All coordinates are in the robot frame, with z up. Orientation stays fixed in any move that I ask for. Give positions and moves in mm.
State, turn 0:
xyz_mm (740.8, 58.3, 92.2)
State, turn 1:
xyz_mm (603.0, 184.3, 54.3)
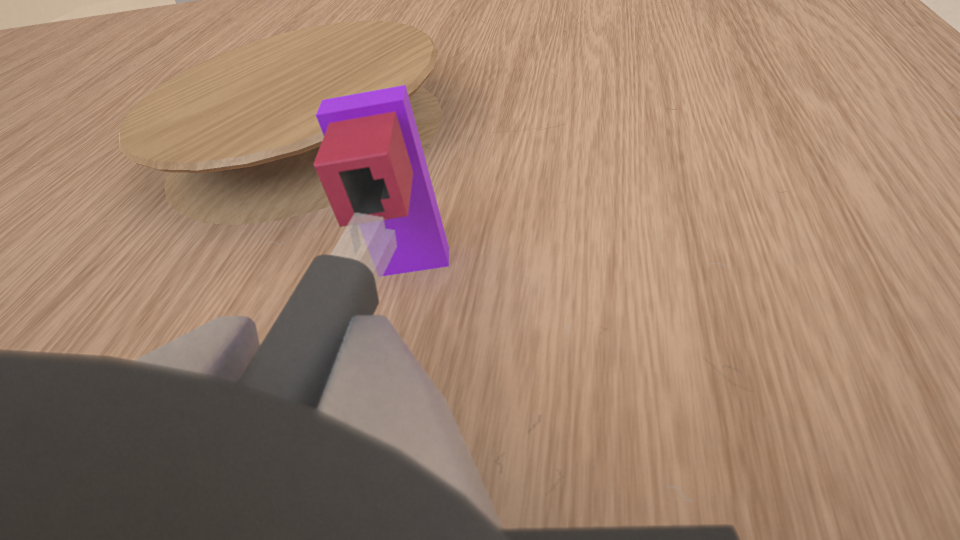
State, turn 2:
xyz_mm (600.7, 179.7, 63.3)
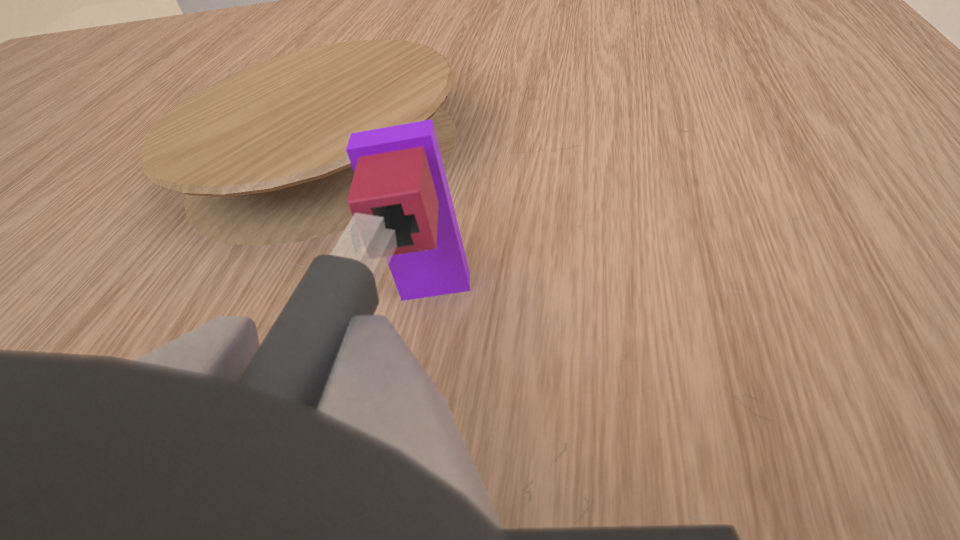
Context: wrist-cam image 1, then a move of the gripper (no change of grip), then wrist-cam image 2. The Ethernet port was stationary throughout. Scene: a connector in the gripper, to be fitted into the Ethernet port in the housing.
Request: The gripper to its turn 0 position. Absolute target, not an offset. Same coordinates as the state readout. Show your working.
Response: Now at (600.7, 179.7, 63.3)
Move by (140.1, -121.4, 28.9)
x: 600.7 + 140.1 = 740.8
y: 179.7 - 121.4 = 58.3
z: 63.3 + 28.9 = 92.2
=> (740.8, 58.3, 92.2)
